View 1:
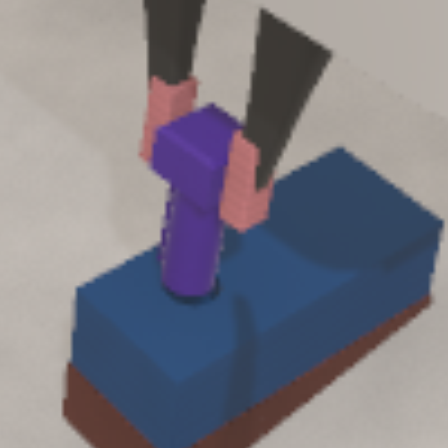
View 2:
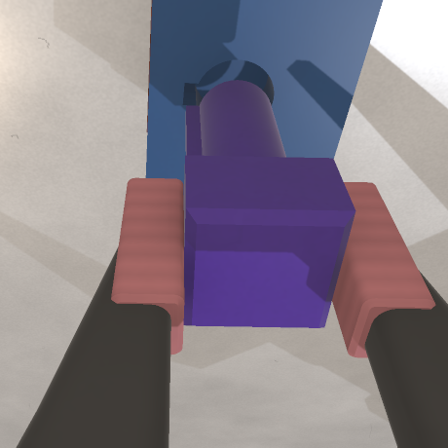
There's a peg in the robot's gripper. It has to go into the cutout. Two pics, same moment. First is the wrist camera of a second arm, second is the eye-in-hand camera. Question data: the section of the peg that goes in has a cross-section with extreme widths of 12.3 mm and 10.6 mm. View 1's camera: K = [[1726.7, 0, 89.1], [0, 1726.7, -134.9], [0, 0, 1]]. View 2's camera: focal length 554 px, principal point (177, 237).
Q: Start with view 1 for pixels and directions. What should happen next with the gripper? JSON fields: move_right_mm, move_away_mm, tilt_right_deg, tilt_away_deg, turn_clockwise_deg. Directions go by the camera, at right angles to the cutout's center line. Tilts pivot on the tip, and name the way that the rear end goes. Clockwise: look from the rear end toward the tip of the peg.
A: {"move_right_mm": 1.0, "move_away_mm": 1.0, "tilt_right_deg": -2, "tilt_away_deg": -4, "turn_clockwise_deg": 3}
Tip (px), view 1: (187, 277)
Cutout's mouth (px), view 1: (191, 284)
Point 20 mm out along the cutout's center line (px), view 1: (201, 206)
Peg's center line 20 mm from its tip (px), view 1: (201, 195)
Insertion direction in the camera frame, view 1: [-0.06, 0.86, 0.51]
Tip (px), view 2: (234, 115)
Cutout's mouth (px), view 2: (234, 97)
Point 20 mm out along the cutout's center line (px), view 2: (247, 179)
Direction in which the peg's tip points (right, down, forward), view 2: [0.01, -0.62, 0.79]
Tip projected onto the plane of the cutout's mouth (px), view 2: (233, 106)
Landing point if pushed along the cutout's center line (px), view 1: (186, 287)

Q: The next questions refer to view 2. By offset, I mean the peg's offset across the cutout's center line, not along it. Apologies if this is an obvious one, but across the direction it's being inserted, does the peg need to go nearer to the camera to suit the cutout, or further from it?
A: nearer

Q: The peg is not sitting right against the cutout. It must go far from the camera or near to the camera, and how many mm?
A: Near to the camera, by 1.4 mm.
